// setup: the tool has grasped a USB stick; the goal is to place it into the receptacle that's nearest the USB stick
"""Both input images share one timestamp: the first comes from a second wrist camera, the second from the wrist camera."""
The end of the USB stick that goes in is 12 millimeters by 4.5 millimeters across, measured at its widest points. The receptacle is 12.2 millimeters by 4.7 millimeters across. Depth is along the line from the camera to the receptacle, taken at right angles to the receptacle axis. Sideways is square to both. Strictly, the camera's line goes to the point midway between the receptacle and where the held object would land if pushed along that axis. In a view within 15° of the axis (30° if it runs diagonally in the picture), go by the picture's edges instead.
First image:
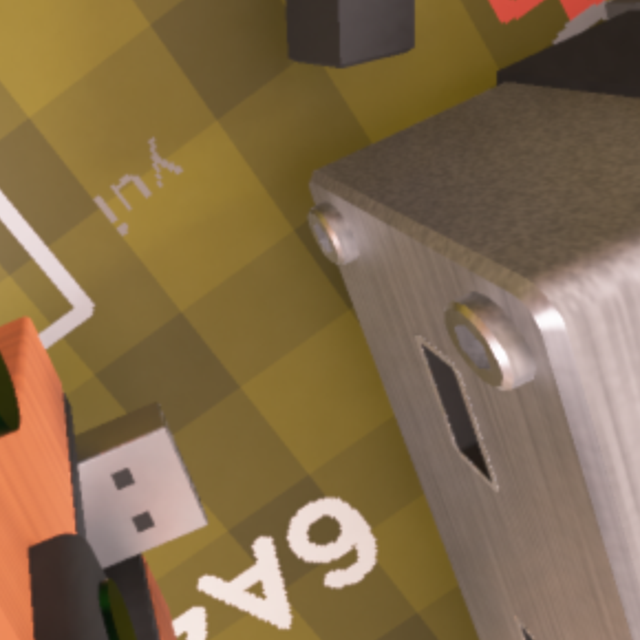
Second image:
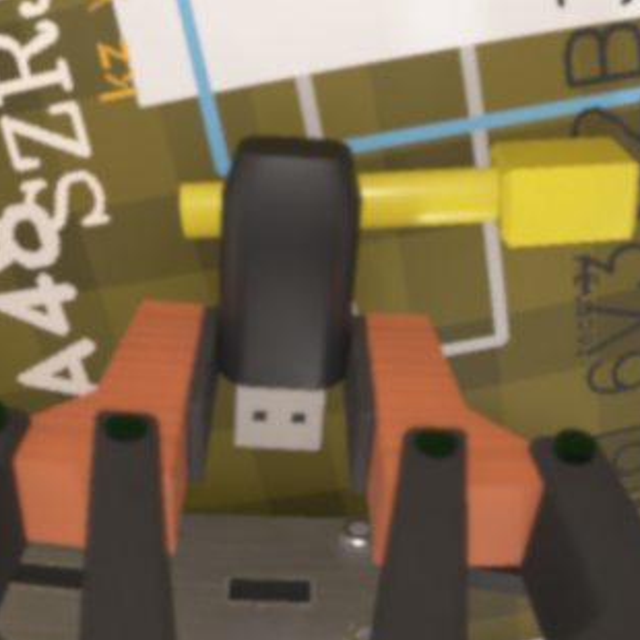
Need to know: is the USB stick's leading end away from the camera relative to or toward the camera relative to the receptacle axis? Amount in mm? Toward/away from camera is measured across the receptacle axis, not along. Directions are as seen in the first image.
5.3 mm away

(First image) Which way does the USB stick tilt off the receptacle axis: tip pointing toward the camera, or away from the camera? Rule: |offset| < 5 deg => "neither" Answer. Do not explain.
neither

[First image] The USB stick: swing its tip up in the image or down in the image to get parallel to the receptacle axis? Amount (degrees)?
1 deg up

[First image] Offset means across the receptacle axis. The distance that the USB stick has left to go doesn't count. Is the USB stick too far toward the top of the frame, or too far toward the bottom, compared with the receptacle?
Too far toward the top

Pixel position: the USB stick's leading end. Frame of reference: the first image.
x=183, y=461

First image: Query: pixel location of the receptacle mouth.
x=456, y=411

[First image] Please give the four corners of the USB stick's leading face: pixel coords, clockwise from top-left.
x=157, y=399, x=198, y=493, x=209, y=525, x=166, y=426

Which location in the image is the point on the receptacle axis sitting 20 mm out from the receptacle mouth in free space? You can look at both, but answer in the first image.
x=245, y=507

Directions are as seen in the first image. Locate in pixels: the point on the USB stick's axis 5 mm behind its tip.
x=136, y=481

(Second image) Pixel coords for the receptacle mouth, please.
x=269, y=590

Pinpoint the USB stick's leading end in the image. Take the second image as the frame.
x=277, y=439

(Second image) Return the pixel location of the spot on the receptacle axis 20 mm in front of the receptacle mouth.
x=270, y=494

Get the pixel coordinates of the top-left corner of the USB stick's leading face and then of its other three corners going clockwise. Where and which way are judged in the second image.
x=236, y=427, x=319, y=432, x=320, y=451, x=234, y=447

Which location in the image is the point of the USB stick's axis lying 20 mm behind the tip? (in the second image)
x=284, y=318

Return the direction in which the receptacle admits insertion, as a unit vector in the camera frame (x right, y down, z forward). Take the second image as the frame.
[-0.02, 0.93, 0.37]

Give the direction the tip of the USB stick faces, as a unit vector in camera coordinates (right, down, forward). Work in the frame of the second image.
[-0.05, 0.93, 0.37]

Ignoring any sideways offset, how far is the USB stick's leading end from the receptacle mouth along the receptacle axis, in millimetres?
23.7 mm

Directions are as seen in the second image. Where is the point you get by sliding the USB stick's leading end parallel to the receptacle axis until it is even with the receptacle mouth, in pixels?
x=275, y=555

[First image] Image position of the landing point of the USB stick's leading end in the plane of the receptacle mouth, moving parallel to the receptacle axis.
x=404, y=360
